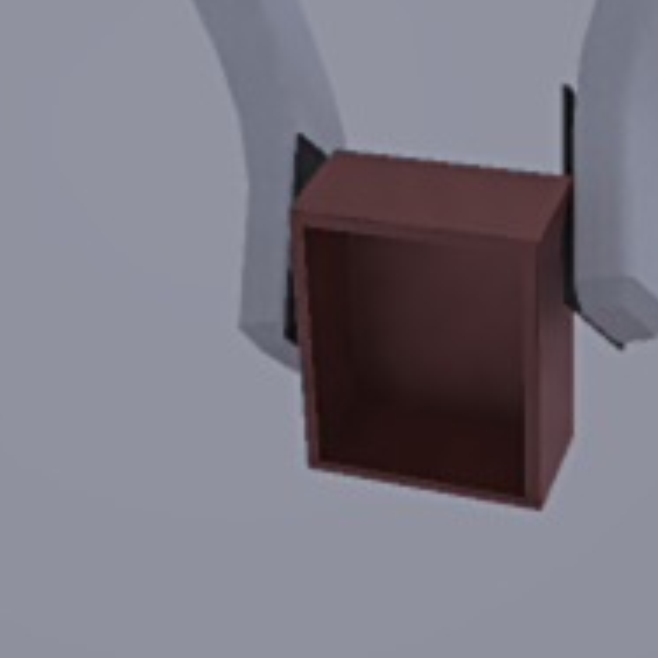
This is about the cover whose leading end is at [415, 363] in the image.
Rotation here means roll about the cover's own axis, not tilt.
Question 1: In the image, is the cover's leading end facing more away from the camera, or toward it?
toward
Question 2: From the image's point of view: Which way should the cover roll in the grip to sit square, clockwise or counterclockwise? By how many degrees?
counterclockwise, 17°
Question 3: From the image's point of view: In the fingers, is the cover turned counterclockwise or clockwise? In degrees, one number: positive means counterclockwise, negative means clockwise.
-17
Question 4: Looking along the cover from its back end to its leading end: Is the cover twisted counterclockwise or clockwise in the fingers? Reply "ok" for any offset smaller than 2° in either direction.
counterclockwise
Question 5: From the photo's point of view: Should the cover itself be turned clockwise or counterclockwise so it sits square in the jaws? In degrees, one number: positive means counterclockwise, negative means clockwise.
17
